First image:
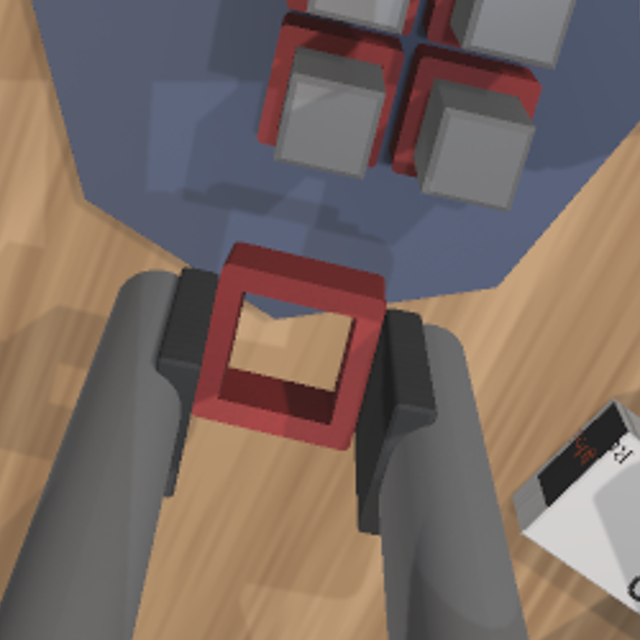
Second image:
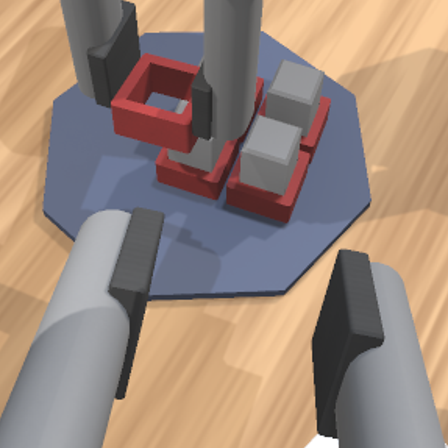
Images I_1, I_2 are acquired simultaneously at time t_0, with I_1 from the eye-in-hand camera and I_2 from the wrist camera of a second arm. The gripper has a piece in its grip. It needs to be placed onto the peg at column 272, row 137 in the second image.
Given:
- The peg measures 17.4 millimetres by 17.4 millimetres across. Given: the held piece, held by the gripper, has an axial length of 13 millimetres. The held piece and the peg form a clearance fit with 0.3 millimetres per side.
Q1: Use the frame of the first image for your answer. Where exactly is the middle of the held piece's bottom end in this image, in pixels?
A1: (293, 329)
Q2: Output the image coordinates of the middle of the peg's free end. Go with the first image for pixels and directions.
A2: (478, 162)
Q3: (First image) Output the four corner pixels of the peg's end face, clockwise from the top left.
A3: (450, 116), (528, 134), (505, 207), (429, 190)
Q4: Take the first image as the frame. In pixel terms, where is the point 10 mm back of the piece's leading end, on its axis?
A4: (288, 352)
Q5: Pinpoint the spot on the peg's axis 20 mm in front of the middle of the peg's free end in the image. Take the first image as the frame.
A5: (493, 202)
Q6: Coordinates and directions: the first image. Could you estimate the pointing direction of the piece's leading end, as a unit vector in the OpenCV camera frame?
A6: [0.04, -0.21, 0.98]
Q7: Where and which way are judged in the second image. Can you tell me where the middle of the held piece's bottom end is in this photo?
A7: (167, 117)
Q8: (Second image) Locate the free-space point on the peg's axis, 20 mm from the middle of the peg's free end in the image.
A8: (275, 103)
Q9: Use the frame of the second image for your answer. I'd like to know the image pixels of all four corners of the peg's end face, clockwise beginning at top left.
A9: (259, 115), (298, 127), (285, 159), (245, 147)
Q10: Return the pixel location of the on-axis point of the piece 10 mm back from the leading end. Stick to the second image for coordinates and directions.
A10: (165, 94)
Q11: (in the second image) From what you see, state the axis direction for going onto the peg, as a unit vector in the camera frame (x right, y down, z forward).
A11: [-0.06, 0.58, 0.81]
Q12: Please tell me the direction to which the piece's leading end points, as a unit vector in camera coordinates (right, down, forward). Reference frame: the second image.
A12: [-0.04, 0.69, 0.72]
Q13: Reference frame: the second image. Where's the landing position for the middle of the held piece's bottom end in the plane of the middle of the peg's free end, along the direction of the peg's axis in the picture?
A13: (170, 169)
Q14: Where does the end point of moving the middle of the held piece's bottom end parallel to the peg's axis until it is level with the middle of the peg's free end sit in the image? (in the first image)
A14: (299, 252)
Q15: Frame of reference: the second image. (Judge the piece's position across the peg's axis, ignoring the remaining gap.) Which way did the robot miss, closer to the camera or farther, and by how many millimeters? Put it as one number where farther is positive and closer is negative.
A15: -14.5 mm
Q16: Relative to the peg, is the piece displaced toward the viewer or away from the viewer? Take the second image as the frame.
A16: Toward the viewer
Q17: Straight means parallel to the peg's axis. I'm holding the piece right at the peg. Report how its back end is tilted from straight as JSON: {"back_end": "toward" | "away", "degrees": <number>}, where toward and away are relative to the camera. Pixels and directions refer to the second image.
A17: {"back_end": "away", "degrees": 8}
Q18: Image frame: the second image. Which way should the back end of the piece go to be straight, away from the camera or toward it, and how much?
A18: Toward the camera, 8 degrees.
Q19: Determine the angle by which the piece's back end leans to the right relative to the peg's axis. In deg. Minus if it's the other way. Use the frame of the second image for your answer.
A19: -1
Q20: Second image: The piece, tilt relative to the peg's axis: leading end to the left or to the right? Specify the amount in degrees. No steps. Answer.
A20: right, 1°
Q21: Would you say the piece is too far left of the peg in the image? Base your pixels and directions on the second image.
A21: Yes
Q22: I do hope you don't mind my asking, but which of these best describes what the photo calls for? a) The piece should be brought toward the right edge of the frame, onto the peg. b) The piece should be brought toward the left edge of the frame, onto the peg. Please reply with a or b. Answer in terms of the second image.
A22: a
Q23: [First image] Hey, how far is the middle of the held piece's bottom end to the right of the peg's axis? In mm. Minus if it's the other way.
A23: -35.6
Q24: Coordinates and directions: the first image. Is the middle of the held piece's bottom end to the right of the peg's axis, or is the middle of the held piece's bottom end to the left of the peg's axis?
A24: left
